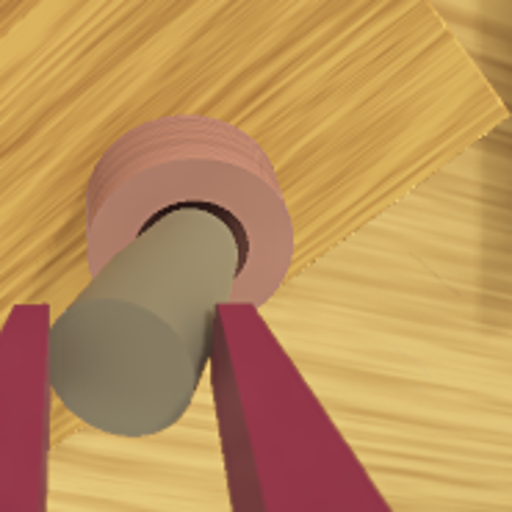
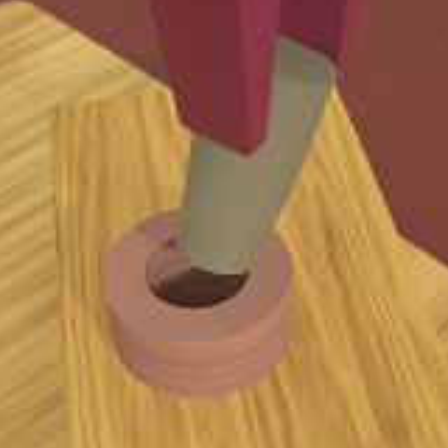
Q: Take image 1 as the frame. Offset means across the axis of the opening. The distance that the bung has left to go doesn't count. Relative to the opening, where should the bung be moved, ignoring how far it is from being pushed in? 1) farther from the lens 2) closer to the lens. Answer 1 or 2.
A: 1
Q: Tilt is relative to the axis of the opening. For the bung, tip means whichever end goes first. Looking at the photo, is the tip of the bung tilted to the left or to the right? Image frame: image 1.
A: To the right.
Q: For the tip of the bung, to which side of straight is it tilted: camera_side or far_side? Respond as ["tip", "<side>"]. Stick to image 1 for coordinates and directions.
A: ["tip", "far_side"]
